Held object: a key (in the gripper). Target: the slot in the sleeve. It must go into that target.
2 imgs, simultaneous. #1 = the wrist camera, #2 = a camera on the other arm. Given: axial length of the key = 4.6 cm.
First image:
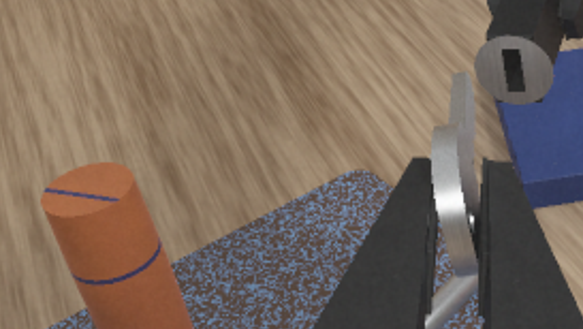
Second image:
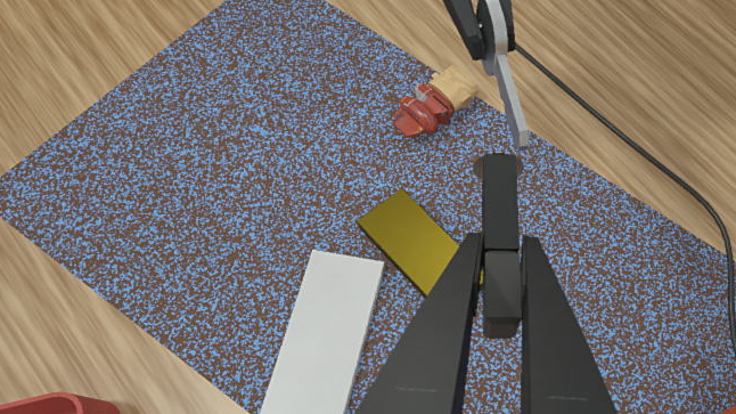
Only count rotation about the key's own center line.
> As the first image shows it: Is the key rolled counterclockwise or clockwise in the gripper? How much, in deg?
counterclockwise, 14 deg
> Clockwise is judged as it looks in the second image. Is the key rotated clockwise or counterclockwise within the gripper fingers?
clockwise
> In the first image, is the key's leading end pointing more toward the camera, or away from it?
away
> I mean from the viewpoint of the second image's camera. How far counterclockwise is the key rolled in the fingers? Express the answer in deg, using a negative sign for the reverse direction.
-14
